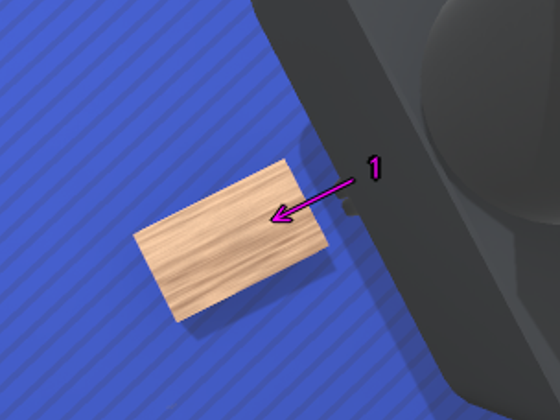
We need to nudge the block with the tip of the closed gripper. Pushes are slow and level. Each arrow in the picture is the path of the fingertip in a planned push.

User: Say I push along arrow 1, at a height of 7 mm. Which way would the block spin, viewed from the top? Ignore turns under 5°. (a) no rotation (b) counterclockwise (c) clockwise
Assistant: a
